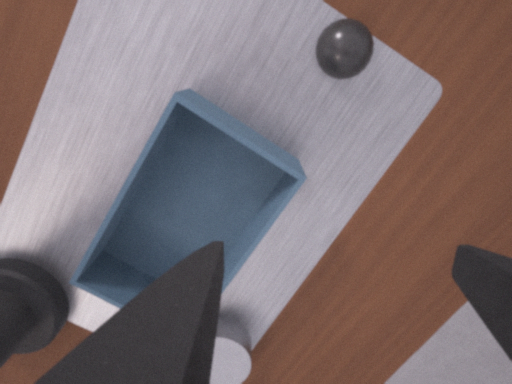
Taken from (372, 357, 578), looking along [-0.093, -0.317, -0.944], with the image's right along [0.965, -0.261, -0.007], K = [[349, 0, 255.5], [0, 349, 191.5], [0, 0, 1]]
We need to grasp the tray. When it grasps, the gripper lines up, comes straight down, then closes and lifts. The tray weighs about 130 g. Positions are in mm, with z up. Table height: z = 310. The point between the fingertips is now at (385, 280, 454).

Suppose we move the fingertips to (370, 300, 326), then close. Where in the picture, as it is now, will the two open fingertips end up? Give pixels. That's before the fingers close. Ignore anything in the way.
(213, 150) and (339, 151)

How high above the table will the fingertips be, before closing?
16 mm

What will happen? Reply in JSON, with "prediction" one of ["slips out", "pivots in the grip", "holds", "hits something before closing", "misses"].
{"prediction": "holds"}
